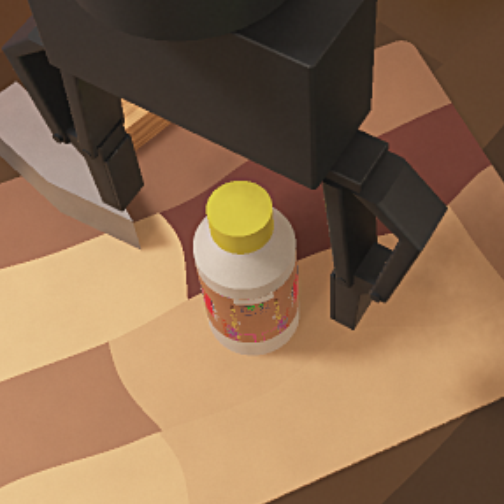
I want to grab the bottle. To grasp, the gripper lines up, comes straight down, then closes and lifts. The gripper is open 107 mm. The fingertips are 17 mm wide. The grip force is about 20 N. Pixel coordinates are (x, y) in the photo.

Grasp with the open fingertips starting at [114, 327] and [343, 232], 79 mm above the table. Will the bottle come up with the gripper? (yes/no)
no
